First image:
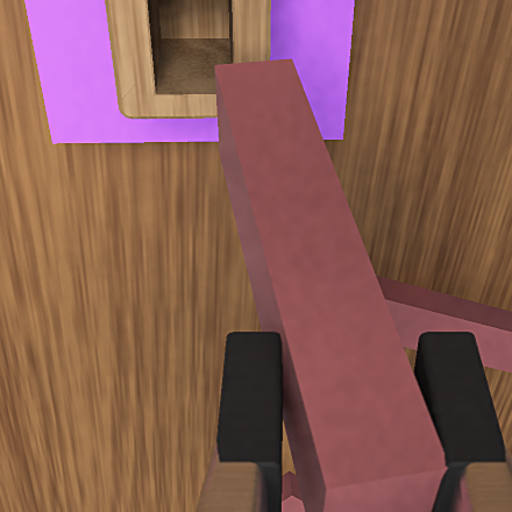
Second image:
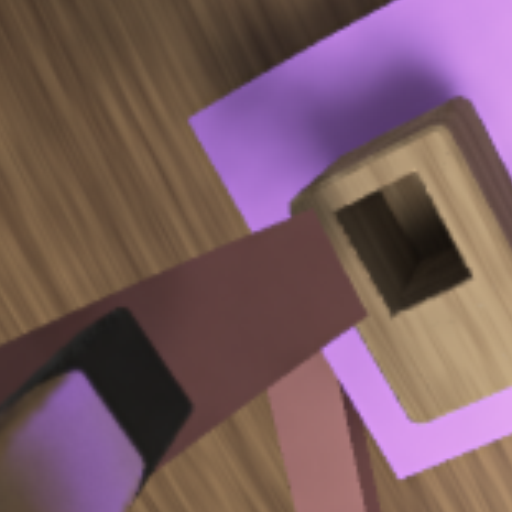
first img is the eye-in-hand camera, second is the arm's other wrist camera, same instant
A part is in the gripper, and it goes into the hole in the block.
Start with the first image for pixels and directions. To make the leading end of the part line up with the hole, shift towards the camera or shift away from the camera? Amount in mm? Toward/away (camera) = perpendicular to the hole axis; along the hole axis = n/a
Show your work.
The first image: tip at (254, 108), hole at (192, 44)
The second image: tip at (305, 280), hole at (403, 245)
Let g be the gap along the axis, d the offset away from the first image's camera, and s the offset to the right in the first image
s ≈ 14.6 mm
In the first image it looks 13.6 mm out along the axis: 0.35 g + 0.93 d - 0.09 s = 13.6
In the second image it looks 16.5 mm out along the axis: 0.33 g - 0.47 d + 0.82 s = 16.5
Solving: g = 23.8 mm, d = 7.1 mm
Answer: 7.1 mm towards
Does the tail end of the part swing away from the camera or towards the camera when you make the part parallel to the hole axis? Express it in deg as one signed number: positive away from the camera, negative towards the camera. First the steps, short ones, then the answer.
If it were straight, the part would be seen about 25° from end-on
It's seen about 34° from end-on
Its tail end leans 34 - 25 = 9° away from the camera, so its tip points towards the camera
Answer: -9
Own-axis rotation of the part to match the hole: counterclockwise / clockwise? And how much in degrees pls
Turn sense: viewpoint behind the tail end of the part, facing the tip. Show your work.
Across its tip, its midline runs from (217, 111) to (290, 104)
Matched to the hole, that would run from (217, 110) to (290, 105)
So it's rolled about 1° counterclockwise
Answer: 1° clockwise
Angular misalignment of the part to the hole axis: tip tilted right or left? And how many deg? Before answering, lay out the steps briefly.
Tip at (254, 108)
50 mm back along its center line: (296, 247)
If it were straight, that would be at (267, 219)
The difference has a component of 28.8 px right
At about 4.98 px/mm, that's 28.8 / 4.98 = 5.8 mm
Its tail end leans asin(5.8 / 50) = 7° that way, so its tip points left
Answer: 7° left
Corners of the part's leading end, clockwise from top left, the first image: (214, 65), (292, 58), (289, 146), (219, 153)
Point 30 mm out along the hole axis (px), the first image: (191, 92)
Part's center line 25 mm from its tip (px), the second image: (248, 312)
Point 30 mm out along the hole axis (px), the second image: (377, 288)
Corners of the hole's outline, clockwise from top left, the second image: (333, 212), (415, 170), (473, 278), (391, 316)
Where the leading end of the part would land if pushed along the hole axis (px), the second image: (332, 247)
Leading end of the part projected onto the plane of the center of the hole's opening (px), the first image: (249, 69)
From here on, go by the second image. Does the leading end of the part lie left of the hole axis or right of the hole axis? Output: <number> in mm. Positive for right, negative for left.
-16.3
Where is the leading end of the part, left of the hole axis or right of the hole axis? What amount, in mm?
16.3 mm left
